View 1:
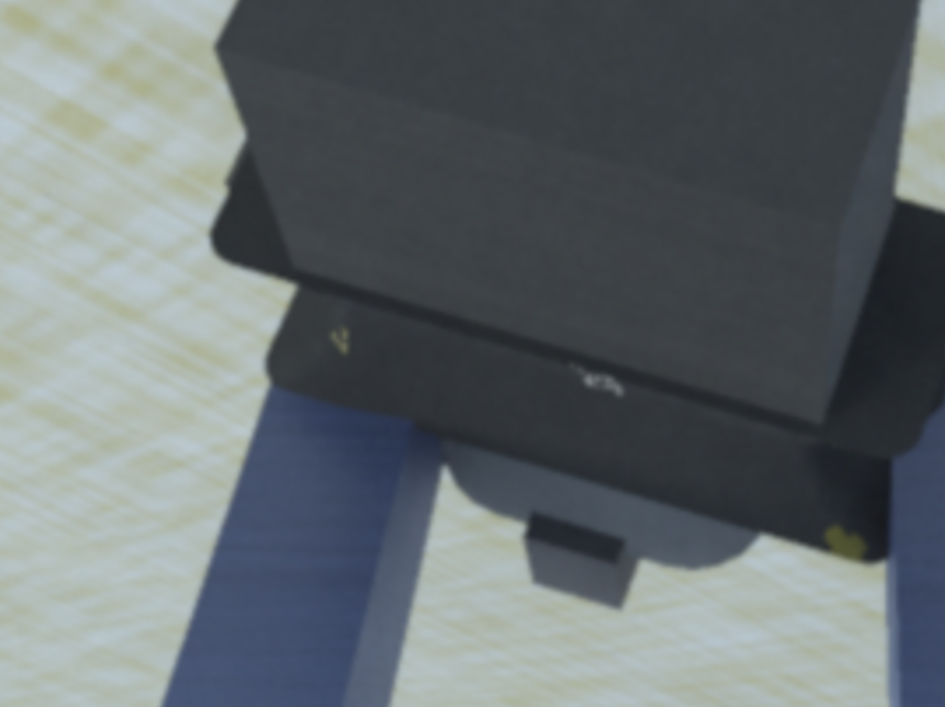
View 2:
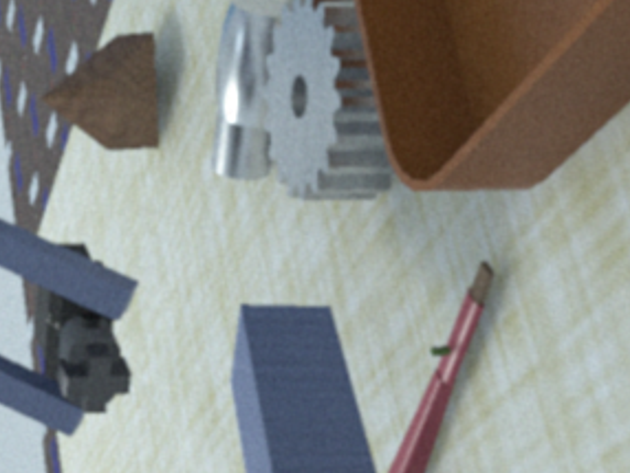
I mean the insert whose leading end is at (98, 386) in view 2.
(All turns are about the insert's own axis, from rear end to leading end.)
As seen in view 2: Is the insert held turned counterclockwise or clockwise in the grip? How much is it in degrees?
16.1 degrees counterclockwise
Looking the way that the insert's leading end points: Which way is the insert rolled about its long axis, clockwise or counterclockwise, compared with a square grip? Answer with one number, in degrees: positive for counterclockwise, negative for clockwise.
-16.1
